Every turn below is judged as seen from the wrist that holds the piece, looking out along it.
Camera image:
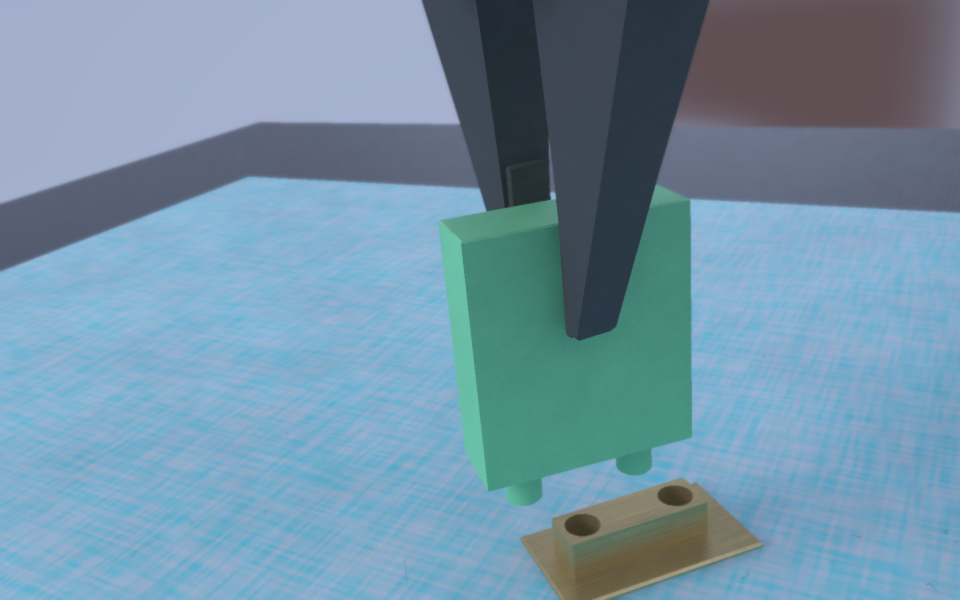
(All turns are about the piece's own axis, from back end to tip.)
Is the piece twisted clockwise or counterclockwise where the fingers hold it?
Clockwise
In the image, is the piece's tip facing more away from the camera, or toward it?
Away
